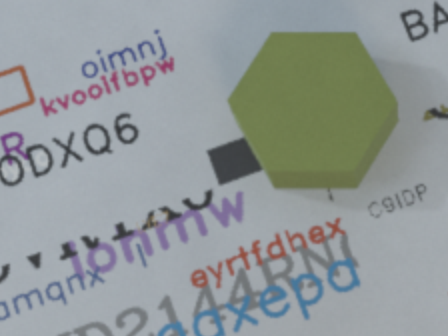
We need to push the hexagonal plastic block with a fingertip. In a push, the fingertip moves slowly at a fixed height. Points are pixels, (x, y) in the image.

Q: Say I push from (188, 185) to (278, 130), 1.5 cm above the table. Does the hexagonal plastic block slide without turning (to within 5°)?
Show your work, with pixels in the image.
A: In the image, it goes mostly right.
The center of mass is at (314, 111). Projected to the push's height, it's at (313, 106).
The push's line passes through the center of mass.
Pushing right, through the center of mass, slides it with almost no turn.
Answer: Yes.
